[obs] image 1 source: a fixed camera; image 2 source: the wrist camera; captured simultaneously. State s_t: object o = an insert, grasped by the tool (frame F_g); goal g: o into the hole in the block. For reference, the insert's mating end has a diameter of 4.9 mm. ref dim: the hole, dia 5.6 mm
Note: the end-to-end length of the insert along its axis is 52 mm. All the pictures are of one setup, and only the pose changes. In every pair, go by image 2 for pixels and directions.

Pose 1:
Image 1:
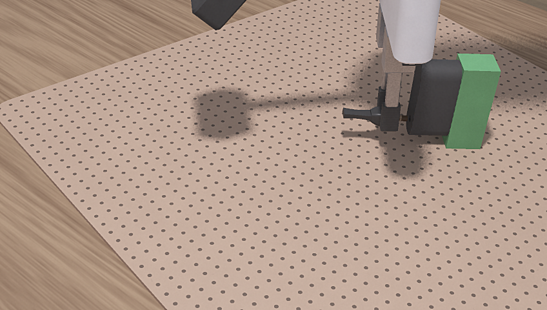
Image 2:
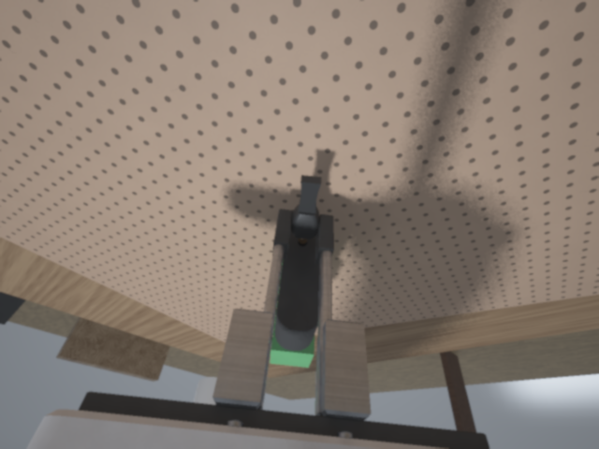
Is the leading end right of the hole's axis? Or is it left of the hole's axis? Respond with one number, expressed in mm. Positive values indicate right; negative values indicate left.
-0.1
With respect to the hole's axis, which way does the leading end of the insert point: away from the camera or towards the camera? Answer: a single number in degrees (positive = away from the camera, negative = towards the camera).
5
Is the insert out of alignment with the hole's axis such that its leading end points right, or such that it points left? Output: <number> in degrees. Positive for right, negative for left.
1

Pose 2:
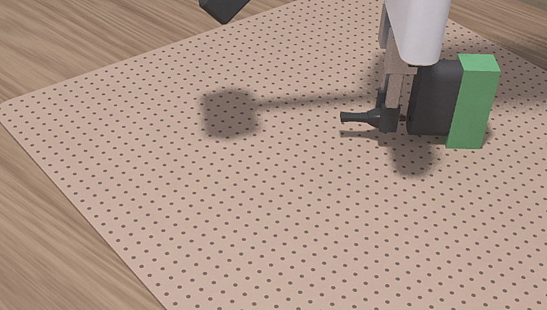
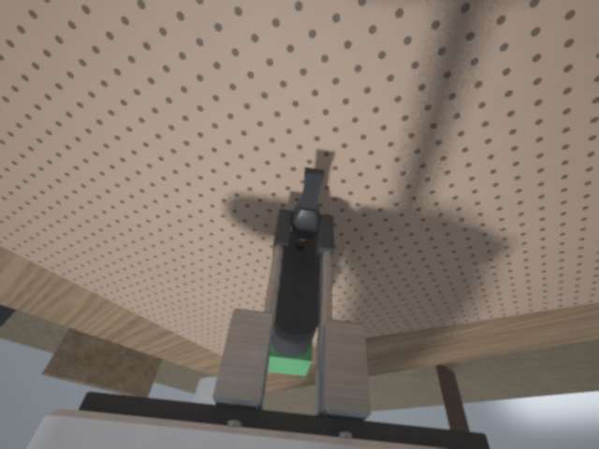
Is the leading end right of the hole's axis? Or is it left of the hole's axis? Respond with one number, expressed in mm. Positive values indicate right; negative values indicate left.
0.0
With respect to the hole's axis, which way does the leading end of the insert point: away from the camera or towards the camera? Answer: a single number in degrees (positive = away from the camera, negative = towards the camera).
0
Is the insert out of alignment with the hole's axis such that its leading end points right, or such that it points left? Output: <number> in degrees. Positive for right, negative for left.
0
